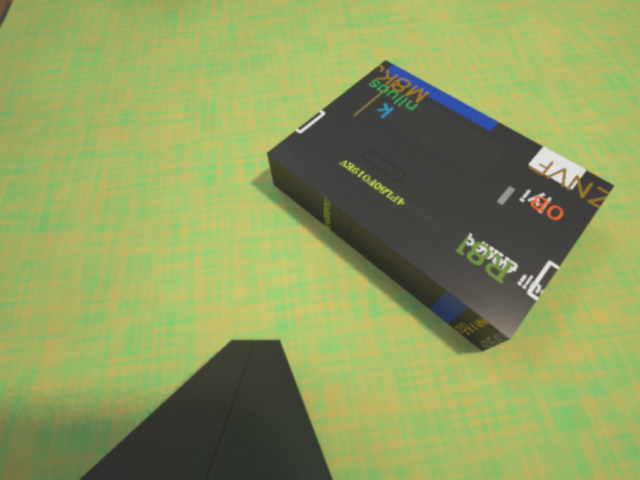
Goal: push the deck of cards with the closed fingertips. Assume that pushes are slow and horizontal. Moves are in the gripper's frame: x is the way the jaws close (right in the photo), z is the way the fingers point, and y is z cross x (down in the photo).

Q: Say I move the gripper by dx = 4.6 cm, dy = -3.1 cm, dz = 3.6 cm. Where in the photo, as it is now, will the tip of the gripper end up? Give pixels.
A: (399, 217)

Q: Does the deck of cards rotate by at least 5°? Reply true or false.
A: false
